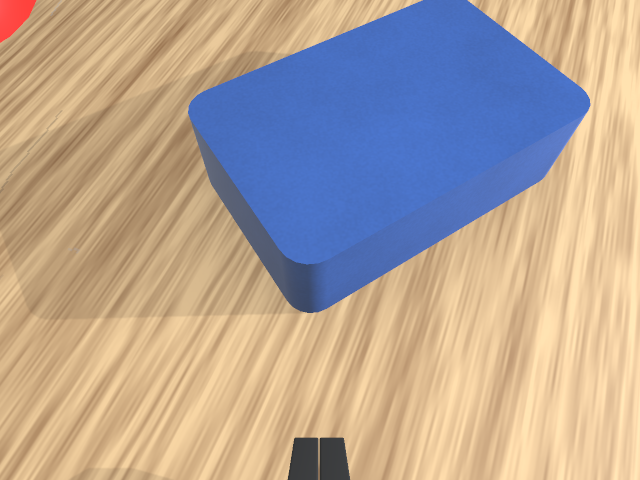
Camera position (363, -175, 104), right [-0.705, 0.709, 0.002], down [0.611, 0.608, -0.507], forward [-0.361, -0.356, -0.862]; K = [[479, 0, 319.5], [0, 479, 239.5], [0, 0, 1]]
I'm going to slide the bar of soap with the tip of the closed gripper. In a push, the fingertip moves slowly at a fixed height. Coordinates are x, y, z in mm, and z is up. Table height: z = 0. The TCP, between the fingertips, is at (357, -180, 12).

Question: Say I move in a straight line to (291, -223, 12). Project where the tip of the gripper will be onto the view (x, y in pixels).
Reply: (380, 136)

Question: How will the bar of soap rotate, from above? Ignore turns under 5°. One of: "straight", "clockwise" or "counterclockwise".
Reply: clockwise
